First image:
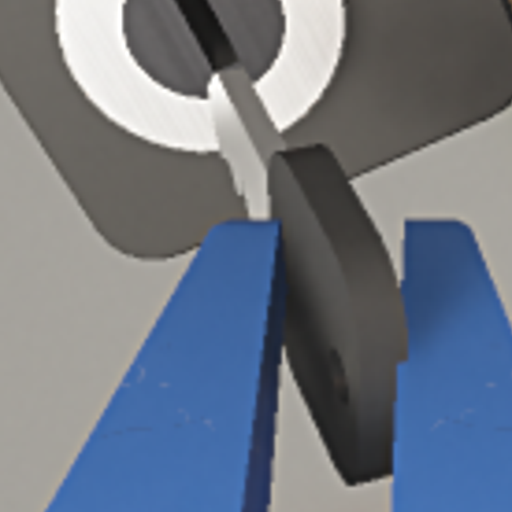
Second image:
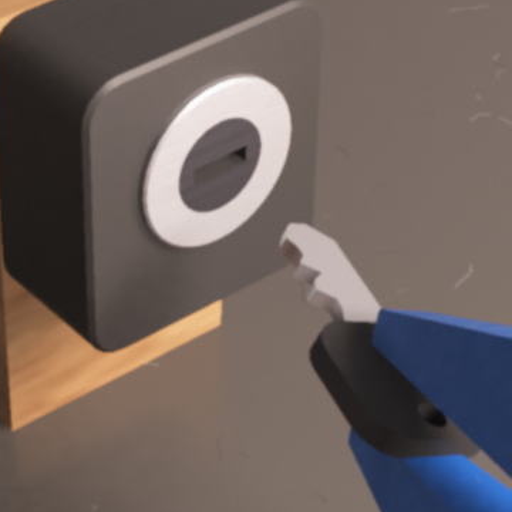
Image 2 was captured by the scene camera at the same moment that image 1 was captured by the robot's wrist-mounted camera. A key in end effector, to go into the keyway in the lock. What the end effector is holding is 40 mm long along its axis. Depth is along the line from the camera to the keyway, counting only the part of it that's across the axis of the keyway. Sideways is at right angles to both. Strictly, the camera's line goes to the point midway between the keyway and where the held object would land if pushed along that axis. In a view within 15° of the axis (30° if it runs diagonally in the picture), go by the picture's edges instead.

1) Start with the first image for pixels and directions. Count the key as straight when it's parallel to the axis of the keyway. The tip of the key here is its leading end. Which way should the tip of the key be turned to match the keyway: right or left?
Right
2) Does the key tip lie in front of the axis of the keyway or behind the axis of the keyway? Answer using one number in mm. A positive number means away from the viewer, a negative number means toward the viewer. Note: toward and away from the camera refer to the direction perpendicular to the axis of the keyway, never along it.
0.3
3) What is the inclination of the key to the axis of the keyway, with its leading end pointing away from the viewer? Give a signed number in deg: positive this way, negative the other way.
-9
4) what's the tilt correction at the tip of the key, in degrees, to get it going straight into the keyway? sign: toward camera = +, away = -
-9°
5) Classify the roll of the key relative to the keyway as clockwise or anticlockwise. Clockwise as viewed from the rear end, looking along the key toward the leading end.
Clockwise
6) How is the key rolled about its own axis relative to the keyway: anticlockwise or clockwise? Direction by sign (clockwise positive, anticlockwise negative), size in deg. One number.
23
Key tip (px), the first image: [223, 98]
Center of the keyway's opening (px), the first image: [204, 24]
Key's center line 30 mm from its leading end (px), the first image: [336, 318]
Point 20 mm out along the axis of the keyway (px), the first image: [206, 111]
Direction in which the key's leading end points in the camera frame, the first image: [-0.38, -0.63, 0.68]
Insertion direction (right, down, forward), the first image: [-0.16, -0.53, 0.83]
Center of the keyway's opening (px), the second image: [220, 165]
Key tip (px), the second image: [293, 230]
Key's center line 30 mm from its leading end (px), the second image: [403, 391]
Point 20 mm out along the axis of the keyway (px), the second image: [316, 233]
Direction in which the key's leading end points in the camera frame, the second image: [-0.35, -0.65, 0.67]
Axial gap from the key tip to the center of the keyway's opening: 16.5 mm
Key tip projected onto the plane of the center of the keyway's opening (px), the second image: [215, 174]
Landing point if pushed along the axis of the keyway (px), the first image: [219, 27]
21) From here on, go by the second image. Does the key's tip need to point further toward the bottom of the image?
Yes
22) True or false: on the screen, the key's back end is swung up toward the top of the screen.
False
